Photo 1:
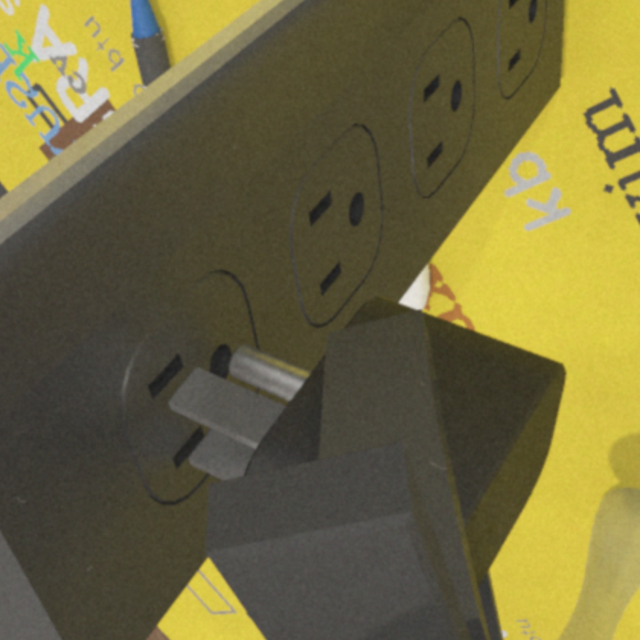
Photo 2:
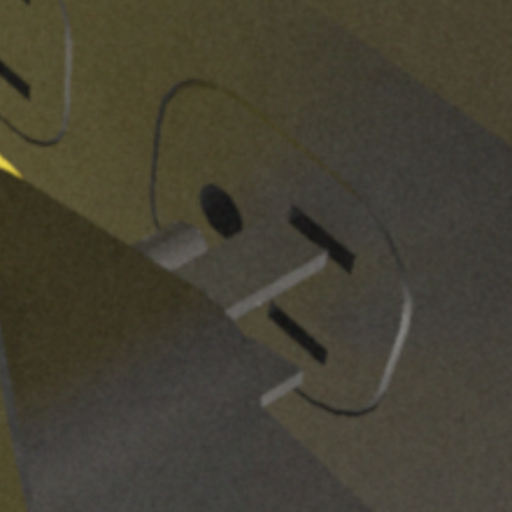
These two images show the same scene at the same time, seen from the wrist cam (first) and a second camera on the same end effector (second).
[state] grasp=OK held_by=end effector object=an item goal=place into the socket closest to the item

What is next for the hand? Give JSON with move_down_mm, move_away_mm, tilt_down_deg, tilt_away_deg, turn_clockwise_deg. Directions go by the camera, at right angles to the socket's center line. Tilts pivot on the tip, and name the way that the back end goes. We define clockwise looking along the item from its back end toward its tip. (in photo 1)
{"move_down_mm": 0.5, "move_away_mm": 0.6, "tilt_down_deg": -9, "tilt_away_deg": -4, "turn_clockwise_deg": 9}
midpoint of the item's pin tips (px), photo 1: (213, 389)
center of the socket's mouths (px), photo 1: (198, 389)
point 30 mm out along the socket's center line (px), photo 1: (397, 440)
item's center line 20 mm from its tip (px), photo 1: (340, 446)
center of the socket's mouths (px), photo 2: (266, 251)
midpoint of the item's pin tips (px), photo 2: (241, 272)
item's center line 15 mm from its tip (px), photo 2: (112, 346)
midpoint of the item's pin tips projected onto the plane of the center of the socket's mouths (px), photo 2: (265, 258)
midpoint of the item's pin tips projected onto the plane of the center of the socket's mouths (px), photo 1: (196, 385)
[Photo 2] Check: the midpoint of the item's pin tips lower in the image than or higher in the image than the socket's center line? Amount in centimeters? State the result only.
0.04 cm lower
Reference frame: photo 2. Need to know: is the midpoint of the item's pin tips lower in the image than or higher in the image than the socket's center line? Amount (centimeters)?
0.04 cm lower
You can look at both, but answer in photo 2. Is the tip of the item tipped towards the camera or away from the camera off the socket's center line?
away
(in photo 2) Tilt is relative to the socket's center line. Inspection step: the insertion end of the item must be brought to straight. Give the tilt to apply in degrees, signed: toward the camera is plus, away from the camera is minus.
10°
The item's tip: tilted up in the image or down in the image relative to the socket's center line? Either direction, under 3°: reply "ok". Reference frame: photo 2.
ok
